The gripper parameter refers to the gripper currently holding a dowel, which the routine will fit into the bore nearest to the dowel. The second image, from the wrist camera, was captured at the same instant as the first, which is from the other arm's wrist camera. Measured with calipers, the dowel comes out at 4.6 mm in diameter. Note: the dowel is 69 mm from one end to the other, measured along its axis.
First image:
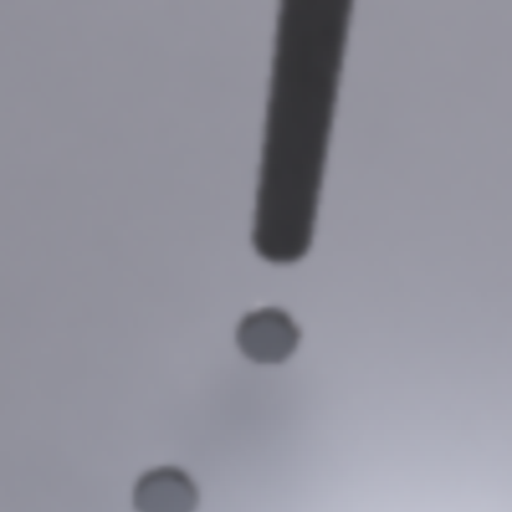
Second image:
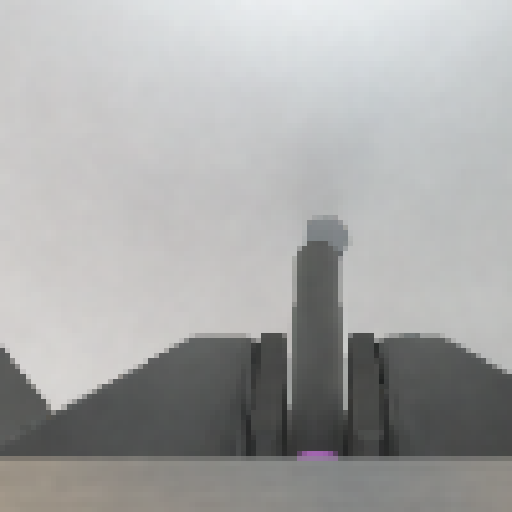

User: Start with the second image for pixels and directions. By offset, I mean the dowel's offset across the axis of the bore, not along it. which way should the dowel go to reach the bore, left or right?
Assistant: right
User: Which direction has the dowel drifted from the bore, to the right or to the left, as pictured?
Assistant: It has drifted to the left.
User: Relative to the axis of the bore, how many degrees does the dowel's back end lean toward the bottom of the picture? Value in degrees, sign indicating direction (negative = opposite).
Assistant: 0.0
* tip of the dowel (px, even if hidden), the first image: (281, 240)
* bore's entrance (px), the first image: (268, 334)
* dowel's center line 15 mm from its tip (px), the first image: (299, 115)
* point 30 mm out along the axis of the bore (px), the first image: (302, 98)
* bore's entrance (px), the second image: (326, 239)
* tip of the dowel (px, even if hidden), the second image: (317, 260)
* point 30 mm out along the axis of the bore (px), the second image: (327, 312)
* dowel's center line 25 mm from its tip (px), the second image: (317, 326)
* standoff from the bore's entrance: 11.6 mm
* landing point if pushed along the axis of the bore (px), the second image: (317, 234)
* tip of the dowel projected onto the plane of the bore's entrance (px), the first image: (269, 321)
